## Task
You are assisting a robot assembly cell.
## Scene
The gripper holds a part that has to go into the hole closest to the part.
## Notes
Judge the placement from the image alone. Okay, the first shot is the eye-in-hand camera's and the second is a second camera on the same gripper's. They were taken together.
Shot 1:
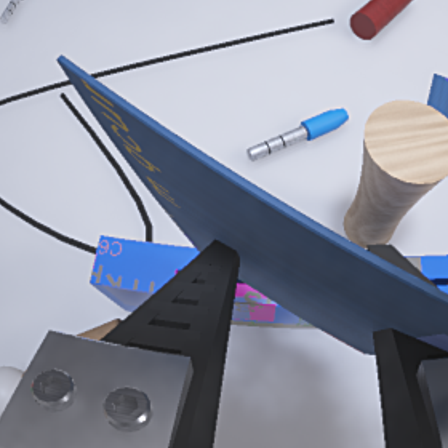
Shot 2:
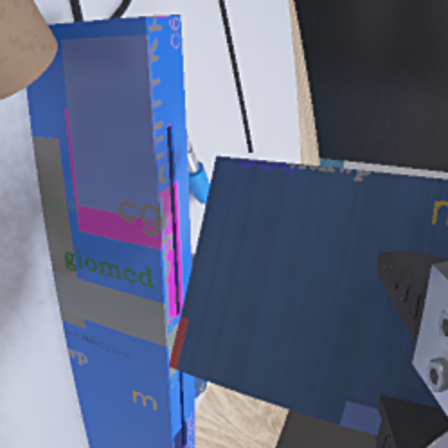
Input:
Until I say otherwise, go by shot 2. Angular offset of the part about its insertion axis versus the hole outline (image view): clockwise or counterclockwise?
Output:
clockwise

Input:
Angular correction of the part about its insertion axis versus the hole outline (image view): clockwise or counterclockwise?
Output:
counterclockwise

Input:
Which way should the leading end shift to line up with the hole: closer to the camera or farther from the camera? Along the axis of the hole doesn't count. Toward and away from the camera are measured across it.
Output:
Farther

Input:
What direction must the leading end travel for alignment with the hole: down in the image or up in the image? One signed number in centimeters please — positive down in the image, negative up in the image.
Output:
-0.74

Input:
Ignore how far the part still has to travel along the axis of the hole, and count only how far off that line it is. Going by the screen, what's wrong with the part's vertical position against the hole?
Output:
It's low

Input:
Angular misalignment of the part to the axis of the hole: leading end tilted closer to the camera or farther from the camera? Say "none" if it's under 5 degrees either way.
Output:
Farther
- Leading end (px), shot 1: [279, 303]
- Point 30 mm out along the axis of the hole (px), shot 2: [284, 248]
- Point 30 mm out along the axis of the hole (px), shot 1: [269, 247]
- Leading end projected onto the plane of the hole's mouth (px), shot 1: [278, 310]
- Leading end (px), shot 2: [193, 262]
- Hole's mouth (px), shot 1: [268, 281]
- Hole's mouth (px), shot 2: [175, 229]

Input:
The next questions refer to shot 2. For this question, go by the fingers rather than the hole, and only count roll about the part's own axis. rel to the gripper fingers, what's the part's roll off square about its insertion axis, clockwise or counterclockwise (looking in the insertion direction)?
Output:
clockwise
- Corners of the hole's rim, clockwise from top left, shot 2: [167, 128], [172, 125], [181, 311], [177, 316]
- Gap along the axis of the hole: 0.97 cm
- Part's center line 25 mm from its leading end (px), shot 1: [277, 291]

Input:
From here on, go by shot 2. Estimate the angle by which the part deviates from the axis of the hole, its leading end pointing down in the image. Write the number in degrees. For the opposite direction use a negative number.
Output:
-1
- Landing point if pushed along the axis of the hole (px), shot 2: [159, 254]
